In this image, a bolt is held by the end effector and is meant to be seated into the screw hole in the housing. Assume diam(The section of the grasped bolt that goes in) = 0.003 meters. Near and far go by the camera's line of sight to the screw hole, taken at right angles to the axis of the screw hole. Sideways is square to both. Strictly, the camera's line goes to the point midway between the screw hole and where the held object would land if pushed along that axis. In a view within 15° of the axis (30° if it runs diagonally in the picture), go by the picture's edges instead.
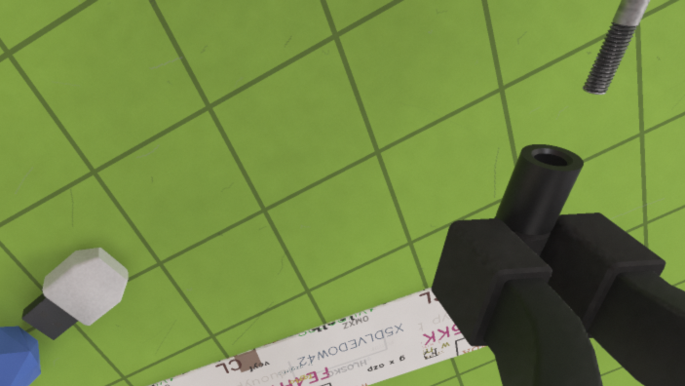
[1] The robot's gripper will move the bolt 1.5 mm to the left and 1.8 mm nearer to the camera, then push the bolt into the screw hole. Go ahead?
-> No. That move goes the wrong way. Move the bolt 1.5 mm to the left and 1.8 mm further from the camera. Then slide it straight in.
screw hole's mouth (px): (551, 157)
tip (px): (593, 90)
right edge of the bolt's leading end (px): (606, 93)
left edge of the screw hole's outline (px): (535, 152)
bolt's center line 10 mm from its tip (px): (630, 11)
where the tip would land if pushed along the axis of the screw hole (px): (560, 164)
